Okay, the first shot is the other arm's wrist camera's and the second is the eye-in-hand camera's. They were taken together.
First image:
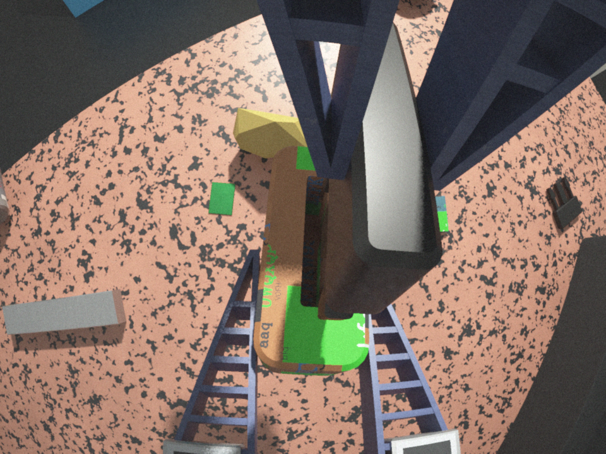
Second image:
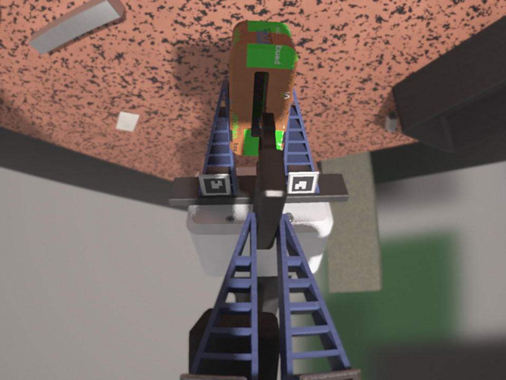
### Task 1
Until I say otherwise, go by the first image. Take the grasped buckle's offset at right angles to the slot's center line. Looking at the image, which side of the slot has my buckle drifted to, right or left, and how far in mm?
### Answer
Right, 4.0 mm

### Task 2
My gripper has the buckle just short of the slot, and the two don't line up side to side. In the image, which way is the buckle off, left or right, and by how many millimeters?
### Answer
Right, 4.0 mm

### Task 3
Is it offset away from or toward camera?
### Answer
Toward

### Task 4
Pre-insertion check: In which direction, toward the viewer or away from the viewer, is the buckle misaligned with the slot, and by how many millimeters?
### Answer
Toward the viewer, 6.9 mm

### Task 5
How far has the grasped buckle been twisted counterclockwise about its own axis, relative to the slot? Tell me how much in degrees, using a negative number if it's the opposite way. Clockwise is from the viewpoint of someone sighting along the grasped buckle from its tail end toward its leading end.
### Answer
-1

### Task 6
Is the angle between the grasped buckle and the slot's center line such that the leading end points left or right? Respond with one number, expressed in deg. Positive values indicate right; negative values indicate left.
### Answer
0

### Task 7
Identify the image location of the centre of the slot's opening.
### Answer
(315, 235)

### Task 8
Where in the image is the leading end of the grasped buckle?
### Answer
(332, 243)

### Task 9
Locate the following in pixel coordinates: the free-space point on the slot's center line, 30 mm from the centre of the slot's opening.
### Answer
(335, 156)

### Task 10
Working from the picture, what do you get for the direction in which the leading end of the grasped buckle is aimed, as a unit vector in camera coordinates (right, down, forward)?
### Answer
[-0.08, 0.45, 0.89]

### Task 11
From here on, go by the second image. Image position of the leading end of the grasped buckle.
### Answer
(264, 141)

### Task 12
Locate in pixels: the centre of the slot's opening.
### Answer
(259, 107)

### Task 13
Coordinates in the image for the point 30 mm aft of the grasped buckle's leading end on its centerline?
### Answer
(266, 205)

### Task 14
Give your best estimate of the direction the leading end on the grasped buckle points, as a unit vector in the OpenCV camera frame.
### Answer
[0.00, -0.81, 0.58]

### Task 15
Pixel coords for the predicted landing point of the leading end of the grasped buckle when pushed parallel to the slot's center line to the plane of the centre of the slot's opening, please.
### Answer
(263, 121)

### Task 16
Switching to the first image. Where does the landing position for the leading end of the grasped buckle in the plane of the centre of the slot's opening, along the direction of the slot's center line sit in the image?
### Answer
(324, 266)
